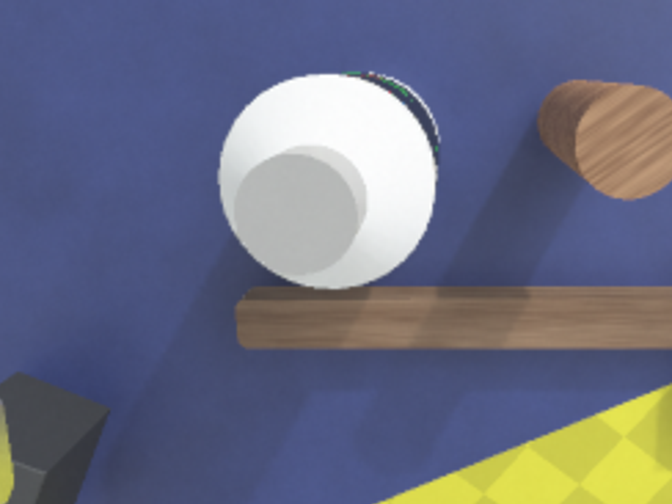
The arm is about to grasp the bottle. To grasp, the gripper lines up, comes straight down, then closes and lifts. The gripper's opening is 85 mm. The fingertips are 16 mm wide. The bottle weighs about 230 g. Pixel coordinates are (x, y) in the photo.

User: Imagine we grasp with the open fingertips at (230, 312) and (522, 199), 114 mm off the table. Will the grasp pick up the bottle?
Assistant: No
